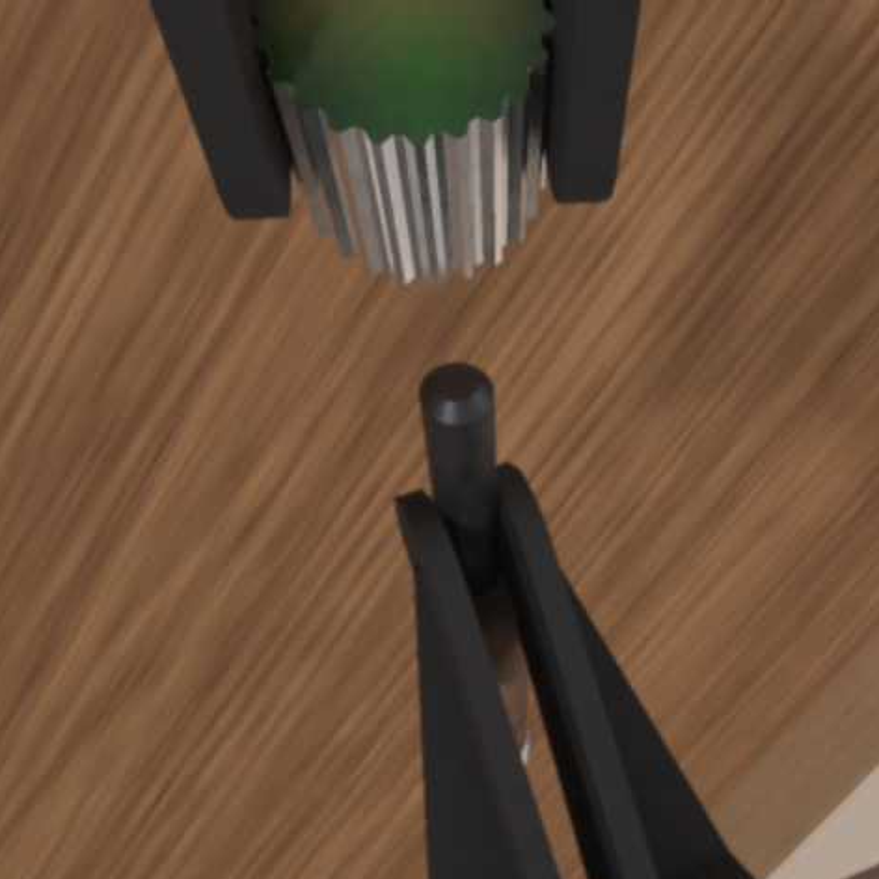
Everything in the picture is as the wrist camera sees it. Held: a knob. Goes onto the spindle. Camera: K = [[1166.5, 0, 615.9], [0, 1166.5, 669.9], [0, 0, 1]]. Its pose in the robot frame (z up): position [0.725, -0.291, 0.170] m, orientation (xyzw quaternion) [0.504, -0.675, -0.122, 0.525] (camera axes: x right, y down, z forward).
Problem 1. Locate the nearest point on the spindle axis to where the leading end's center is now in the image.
[438, 168]
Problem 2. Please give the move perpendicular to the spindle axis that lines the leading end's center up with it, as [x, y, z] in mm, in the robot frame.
[0.0, -1.1, 0.6]
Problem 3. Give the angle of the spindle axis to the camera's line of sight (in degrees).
36 degrees
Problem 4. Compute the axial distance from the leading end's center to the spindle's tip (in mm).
26.2 mm
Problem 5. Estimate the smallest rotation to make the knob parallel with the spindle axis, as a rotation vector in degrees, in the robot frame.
[0, 12, -7]
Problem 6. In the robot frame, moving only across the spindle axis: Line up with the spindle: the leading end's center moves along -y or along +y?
-y
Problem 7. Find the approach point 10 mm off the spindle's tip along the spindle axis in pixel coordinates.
[450, 313]
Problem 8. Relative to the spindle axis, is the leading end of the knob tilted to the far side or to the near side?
far side
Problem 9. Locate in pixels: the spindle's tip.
[455, 383]
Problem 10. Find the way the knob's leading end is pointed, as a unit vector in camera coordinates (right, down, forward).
[-0.10, 0.14, 0.99]
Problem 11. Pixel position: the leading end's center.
[421, 169]
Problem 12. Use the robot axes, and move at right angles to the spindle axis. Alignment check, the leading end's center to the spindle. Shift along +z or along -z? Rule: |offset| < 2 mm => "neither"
neither
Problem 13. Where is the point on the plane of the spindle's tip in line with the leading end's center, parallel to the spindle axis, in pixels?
[442, 384]
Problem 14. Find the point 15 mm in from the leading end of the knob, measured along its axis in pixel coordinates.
[404, 31]
